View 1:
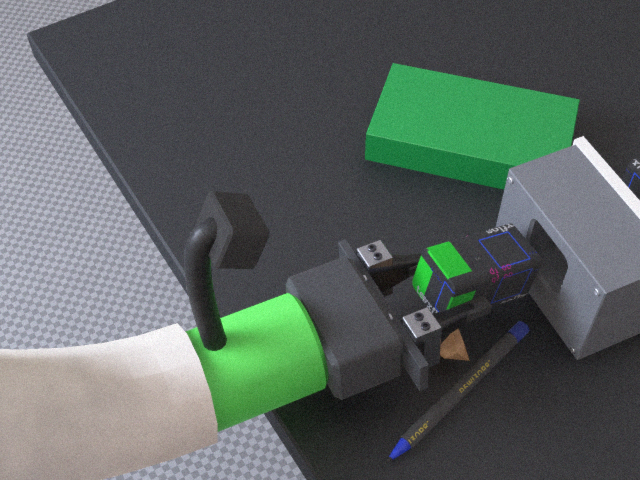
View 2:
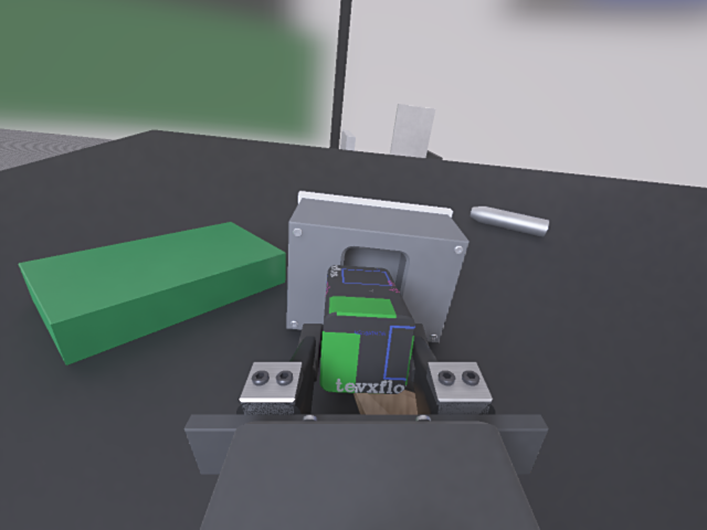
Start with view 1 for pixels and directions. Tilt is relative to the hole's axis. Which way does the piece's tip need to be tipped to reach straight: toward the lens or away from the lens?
Toward the lens, by 10.6°.
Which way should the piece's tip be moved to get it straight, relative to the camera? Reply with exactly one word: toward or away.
toward
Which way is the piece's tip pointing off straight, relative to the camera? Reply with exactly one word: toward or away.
away
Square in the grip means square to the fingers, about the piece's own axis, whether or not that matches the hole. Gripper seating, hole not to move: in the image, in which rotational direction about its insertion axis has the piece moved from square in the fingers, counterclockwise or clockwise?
Clockwise
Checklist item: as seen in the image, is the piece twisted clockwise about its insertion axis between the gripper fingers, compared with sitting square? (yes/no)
Yes
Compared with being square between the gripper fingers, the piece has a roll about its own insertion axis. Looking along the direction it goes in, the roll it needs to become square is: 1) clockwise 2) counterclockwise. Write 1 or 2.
2
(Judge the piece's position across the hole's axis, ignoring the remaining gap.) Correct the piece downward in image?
Yes
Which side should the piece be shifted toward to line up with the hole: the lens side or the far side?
the lens side
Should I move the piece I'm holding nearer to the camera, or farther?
I should move it nearer.
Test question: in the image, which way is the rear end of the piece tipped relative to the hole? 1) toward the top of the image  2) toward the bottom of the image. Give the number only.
1
